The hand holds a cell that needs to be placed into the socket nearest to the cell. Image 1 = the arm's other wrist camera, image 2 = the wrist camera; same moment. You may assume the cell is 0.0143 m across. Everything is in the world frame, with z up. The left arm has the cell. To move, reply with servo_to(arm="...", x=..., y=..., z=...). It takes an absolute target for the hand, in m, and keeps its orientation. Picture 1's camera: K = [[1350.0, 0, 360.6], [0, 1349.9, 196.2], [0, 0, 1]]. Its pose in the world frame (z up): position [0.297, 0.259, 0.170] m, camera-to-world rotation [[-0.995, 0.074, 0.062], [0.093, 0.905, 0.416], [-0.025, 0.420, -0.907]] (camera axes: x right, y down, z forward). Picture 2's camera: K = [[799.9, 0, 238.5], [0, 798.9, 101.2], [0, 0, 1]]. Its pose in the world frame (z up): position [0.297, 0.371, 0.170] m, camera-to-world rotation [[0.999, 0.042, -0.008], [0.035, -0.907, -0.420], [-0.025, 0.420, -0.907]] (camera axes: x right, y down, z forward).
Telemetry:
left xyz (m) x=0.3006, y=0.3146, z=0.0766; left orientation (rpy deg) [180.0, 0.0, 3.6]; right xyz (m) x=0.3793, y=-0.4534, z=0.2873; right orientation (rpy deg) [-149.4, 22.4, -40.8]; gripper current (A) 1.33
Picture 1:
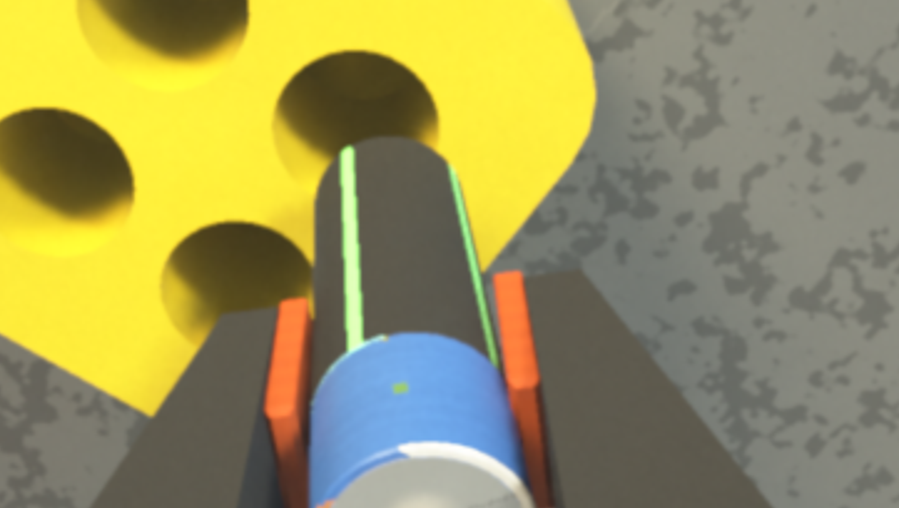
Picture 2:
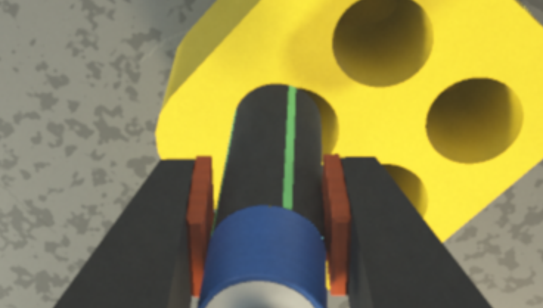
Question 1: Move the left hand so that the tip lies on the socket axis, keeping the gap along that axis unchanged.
servo_to(arm="left", x=0.3035, y=0.3096, z=0.0766)
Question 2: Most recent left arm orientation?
[180.0, 0.0, 3.6]
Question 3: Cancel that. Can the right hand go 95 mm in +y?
servo_to(arm="right", x=0.3793, y=-0.3584, z=0.2873)
